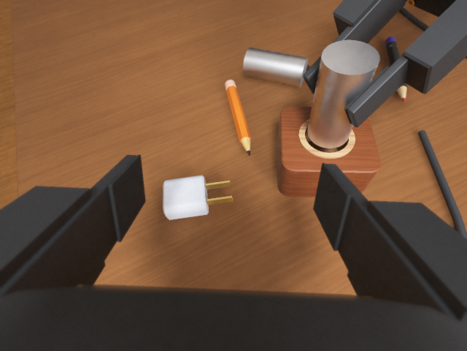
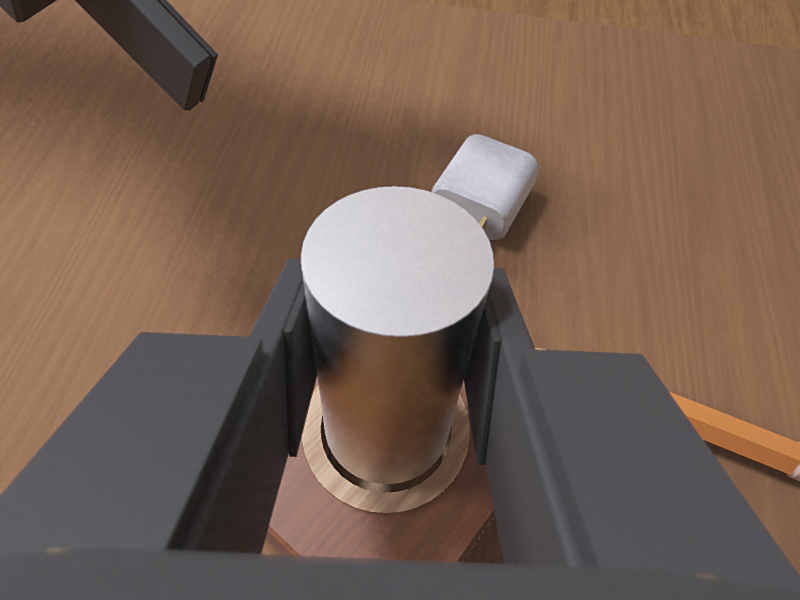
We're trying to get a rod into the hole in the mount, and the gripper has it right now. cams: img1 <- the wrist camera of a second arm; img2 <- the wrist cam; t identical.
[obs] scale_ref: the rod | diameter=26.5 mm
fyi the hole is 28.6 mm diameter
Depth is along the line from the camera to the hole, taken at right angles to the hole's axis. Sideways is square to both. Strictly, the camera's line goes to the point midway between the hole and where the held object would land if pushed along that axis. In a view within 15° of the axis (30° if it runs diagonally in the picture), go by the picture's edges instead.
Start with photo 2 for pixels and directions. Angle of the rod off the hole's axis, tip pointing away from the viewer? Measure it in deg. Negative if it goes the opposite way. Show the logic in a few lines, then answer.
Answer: Tip at [387, 422]
50 mm back along its center line: [396, 281]
If it were straight, that would be at [392, 294]
The difference has a component of 13.6 px away from the viewer
At about 5.7 px/mm, that's 13.6 / 5.7 = 2.4 mm
Its tail end leans asin(2.4 / 50) = 3° that way, so its tip points toward the viewer
So: -3
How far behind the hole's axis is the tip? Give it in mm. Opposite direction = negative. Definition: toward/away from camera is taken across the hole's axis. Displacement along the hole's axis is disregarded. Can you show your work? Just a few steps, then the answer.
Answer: Photo 2: tip at [387, 422], hole at [386, 426]
Photo 1: tip at [327, 132], hole at [326, 135]
Let g be the gap along the axis, d the offset away from photo 2's camera, and s the offset to the right in photo 2
s ≈ 0.2 mm
In photo 2 it looks 0.8 mm out along the axis: 0.36 g + 0.93 d = 0.8
In photo 1 it looks 2.4 mm out along the axis: 0.67 g - 0.63 d + 0.39 s = 2.4
Solving: g = 3.1 mm, d = -0.4 mm
So: -0.4
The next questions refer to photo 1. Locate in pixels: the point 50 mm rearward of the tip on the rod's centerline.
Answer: [346, 67]
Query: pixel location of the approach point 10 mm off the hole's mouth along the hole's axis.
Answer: [330, 125]
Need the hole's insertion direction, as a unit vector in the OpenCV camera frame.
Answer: [0.07, 0.53, 0.85]
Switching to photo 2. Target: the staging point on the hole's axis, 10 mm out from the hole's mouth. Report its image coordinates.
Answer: [386, 408]
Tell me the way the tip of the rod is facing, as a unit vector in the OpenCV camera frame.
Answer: [-0.04, 0.58, 0.81]
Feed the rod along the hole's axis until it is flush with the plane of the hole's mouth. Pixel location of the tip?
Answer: [386, 427]
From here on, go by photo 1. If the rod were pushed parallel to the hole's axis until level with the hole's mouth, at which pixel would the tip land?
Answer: [326, 135]
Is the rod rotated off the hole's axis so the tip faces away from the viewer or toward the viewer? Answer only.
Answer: away
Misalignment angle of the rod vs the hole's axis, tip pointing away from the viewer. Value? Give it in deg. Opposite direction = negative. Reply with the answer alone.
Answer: 2
